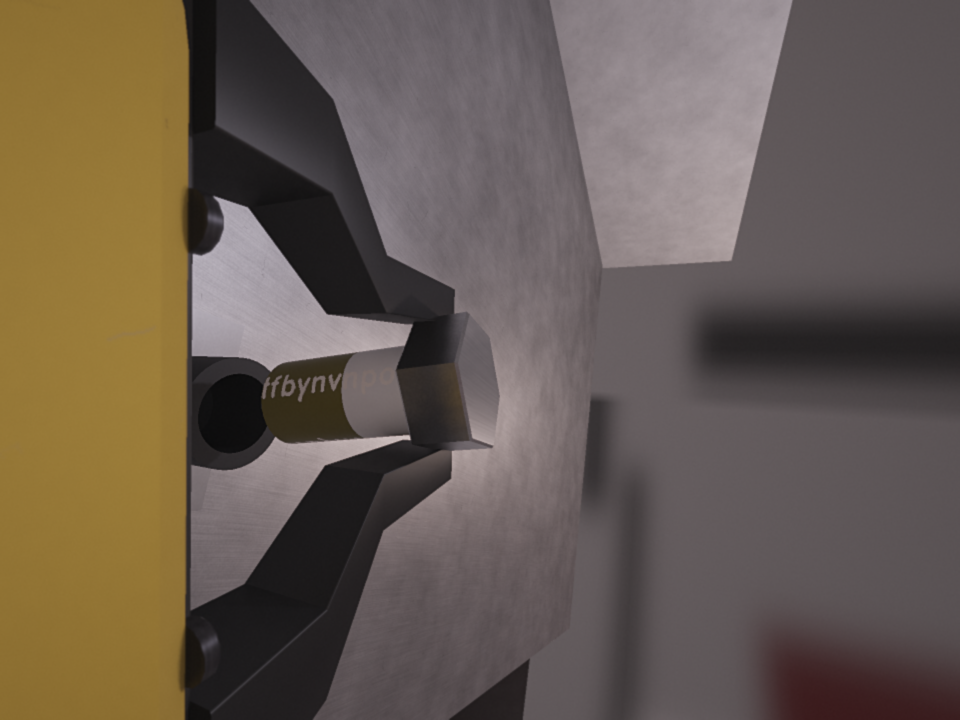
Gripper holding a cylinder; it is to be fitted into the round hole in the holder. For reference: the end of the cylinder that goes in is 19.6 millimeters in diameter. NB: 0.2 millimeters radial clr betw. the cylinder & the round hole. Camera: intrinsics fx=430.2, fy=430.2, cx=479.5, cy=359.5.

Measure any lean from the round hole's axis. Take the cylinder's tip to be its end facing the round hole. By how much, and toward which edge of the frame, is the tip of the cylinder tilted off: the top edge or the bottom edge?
9.3° toward the bottom edge
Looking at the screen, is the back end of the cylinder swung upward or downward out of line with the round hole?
upward
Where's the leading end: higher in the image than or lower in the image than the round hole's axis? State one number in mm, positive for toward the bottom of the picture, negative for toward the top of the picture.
-3.6
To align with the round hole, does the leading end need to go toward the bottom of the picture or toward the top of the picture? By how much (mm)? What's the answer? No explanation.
3.6 mm down
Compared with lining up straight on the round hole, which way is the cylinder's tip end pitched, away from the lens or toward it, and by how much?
Toward the lens, 5.5°
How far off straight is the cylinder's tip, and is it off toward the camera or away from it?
5.5°, toward the camera
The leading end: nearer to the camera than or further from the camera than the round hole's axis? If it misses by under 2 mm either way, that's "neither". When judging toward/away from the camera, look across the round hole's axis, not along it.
neither
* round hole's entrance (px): [237, 413]
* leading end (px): [286, 403]
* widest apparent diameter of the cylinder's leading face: 65 px
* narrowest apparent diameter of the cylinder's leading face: 46 px
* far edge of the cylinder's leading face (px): [308, 406]
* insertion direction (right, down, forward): [-0.92, -0.02, 0.40]
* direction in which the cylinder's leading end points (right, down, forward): [-0.95, 0.12, 0.28]
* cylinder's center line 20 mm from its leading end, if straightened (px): [352, 408]
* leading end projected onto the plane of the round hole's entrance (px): [241, 399]
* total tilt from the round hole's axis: 10.8 degrees
